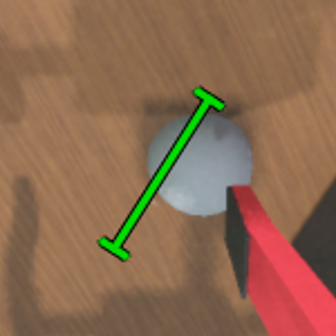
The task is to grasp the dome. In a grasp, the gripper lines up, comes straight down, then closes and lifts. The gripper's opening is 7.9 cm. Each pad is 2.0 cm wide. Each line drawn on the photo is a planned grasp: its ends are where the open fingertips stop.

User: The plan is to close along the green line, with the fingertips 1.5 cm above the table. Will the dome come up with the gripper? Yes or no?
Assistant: No
